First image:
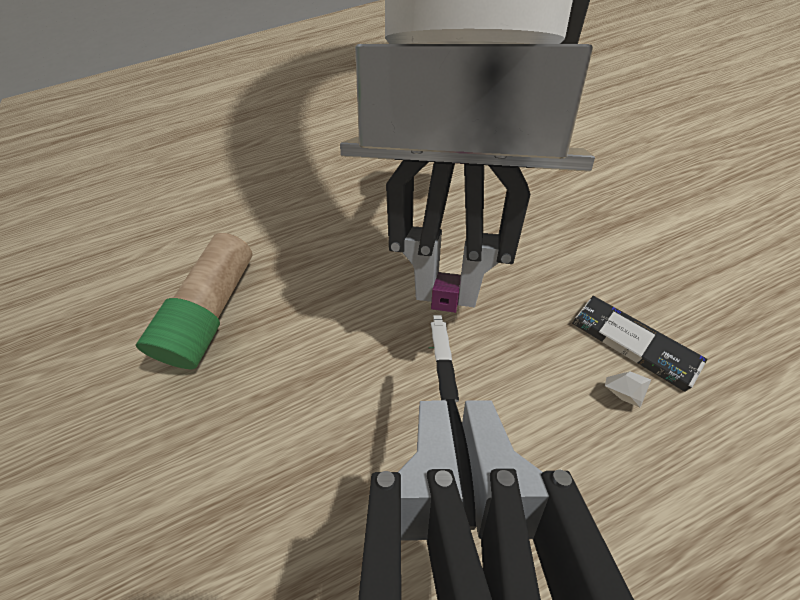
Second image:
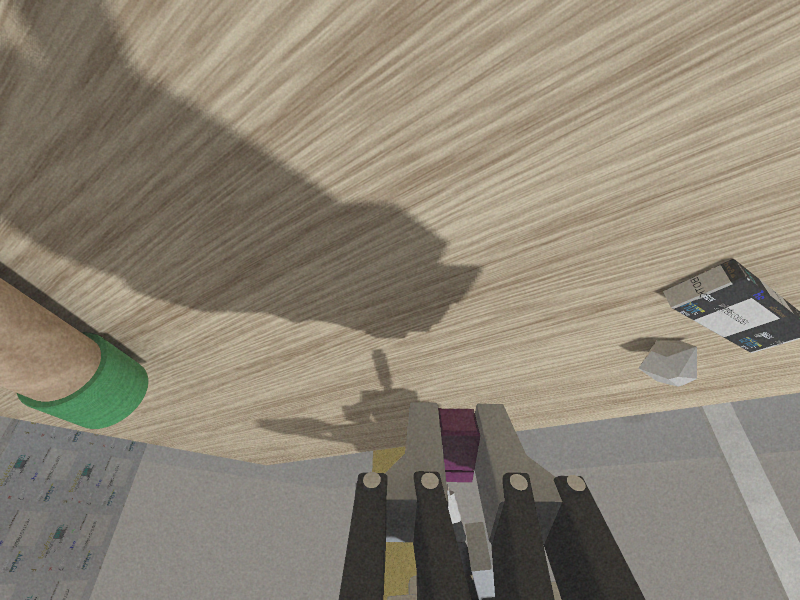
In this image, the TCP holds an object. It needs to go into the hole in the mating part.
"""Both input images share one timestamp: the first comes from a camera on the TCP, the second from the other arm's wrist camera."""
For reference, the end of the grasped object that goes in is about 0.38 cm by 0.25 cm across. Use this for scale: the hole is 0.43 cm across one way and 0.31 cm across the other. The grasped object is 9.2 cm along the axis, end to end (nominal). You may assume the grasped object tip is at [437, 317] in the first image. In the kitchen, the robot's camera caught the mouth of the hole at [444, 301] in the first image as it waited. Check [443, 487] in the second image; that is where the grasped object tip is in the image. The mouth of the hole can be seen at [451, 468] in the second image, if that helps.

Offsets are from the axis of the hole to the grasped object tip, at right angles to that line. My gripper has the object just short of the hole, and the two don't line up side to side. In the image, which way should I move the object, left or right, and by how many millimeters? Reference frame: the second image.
Right, 1.9 mm

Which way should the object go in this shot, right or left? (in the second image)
It should go right.

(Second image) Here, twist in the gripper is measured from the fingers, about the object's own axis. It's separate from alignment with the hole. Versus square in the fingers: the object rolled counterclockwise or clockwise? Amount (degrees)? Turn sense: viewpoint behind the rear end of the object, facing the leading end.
0°

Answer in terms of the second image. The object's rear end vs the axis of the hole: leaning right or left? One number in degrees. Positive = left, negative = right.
-12

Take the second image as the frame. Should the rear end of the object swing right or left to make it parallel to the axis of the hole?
left

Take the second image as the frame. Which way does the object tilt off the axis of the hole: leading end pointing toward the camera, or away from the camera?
toward

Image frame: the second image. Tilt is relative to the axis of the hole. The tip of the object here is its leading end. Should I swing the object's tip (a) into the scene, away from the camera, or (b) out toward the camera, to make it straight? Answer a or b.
a

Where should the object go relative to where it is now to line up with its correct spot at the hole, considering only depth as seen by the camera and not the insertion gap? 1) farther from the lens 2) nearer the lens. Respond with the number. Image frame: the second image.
2

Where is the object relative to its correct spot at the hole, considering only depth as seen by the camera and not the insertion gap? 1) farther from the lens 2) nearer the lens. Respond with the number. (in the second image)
1

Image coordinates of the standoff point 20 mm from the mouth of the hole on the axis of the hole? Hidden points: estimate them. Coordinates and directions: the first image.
[439, 321]

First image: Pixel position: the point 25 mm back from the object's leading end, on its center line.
[443, 354]

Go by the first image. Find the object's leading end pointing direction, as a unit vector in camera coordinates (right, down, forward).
[-0.02, -0.59, 0.80]

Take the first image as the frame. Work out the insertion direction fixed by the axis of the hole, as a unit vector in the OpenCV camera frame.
[0.22, -0.45, 0.87]

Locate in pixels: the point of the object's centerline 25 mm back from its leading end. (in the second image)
[452, 516]

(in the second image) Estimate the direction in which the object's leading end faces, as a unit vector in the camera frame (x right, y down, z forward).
[-0.22, -0.79, -0.58]

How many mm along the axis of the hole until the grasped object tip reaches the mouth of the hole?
13.7 mm

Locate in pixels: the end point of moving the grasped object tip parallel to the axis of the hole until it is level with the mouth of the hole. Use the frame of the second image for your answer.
[446, 463]

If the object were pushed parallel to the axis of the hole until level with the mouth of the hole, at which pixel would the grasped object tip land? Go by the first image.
[440, 304]
